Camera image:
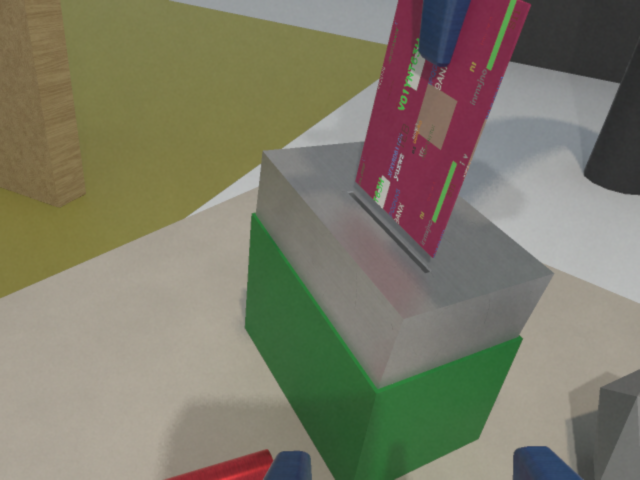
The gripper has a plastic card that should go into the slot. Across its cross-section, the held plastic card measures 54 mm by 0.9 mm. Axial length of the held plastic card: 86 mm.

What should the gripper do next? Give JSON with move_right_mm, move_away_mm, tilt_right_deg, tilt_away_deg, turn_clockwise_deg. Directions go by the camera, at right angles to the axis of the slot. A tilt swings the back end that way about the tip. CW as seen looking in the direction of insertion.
{"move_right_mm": -0.7, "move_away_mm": 0.1, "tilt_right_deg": 0, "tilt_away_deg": 0, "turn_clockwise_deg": 0}

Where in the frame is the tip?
(391, 216)

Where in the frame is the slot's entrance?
(385, 228)

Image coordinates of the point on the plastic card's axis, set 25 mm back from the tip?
(407, 160)

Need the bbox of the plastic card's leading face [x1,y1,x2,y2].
[356, 183, 431, 256]

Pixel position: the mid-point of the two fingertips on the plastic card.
(440, 61)

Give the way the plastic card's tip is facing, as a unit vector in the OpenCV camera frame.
[-0.16, 0.79, 0.59]

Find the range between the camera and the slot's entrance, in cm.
20.8 cm

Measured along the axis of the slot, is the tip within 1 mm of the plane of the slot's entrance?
no

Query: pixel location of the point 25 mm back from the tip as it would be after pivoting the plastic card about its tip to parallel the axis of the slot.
(407, 160)

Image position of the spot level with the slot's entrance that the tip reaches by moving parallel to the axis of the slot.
(387, 228)

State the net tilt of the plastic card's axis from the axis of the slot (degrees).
0
